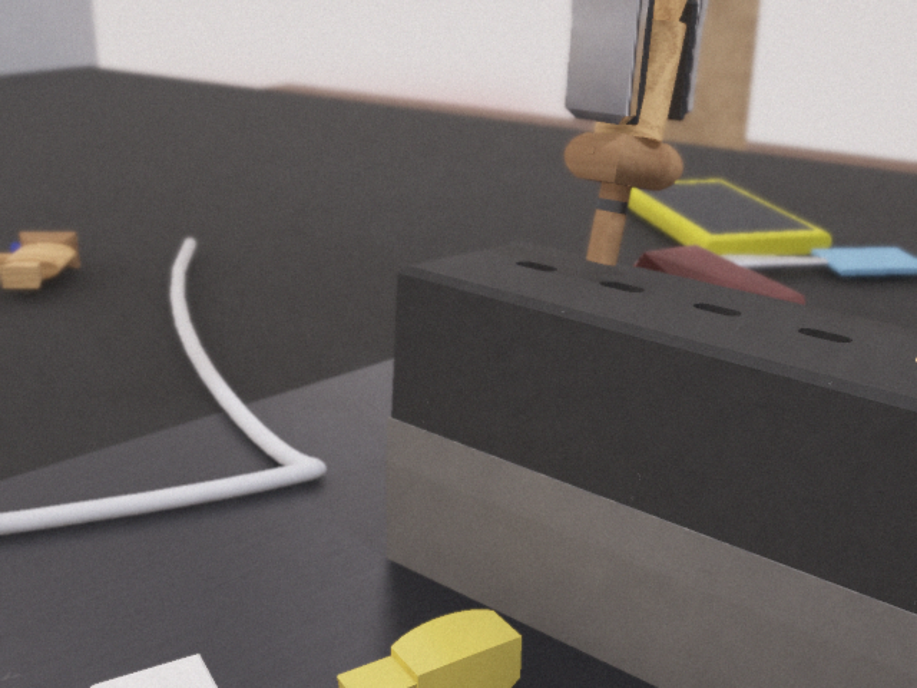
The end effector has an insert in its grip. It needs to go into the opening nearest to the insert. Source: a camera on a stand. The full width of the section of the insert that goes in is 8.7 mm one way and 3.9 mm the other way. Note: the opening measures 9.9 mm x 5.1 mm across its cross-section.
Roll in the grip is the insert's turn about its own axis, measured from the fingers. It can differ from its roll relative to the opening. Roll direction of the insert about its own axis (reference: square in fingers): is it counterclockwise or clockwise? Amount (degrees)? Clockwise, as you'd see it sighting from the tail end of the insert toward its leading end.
clockwise, 29 degrees

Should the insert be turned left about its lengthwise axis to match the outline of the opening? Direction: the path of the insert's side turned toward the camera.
no

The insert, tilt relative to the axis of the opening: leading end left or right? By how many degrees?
left, 6 degrees

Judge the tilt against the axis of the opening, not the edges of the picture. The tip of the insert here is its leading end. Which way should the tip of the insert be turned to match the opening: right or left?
Right

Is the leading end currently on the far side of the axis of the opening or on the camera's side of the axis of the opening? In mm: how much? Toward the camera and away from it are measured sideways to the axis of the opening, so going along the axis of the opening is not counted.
far side, 2.7 mm

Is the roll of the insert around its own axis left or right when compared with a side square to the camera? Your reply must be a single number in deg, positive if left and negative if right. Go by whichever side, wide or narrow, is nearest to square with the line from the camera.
-30

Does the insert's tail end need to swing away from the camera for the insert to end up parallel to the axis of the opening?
no

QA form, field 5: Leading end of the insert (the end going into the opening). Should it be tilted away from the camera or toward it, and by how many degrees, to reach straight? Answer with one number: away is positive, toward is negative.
11°

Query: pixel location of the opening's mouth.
(622, 286)

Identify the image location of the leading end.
(600, 262)

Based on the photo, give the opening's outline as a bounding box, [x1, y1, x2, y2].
[599, 281, 644, 292]

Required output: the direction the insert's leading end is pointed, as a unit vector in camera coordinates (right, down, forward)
[-0.19, 0.97, 0.13]

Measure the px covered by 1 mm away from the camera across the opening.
1.2

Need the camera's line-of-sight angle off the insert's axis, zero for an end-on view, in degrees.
88 degrees

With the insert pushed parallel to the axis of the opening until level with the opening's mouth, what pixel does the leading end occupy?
(598, 281)

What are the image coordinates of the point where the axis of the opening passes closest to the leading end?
(624, 267)
